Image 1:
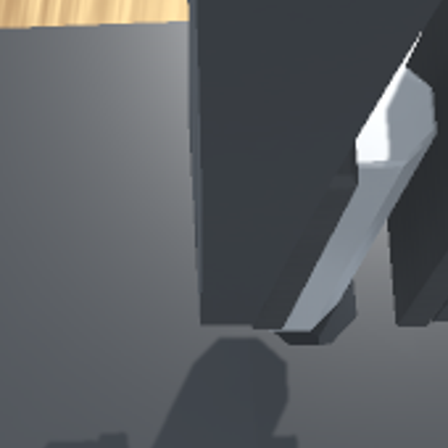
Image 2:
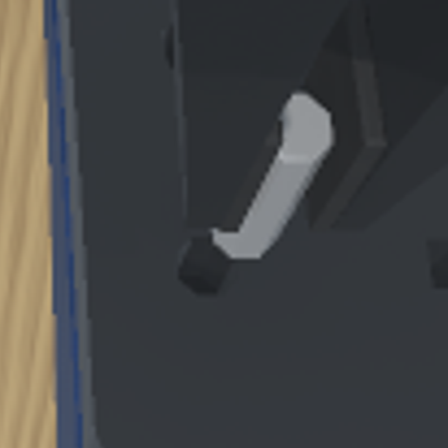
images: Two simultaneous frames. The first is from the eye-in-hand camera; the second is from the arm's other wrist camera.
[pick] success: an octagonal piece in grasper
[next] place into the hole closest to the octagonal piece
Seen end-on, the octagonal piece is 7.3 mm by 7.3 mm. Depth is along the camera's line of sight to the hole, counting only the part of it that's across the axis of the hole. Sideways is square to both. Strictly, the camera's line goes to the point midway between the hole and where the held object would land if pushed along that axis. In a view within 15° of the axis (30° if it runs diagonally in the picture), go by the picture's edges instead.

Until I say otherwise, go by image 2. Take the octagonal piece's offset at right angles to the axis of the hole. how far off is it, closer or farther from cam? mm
farther, 2.9 mm
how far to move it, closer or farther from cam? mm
closer, 2.9 mm
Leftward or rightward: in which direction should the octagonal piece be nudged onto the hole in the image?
Leftward
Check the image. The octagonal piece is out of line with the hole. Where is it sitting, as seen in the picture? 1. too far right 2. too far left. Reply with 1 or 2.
1
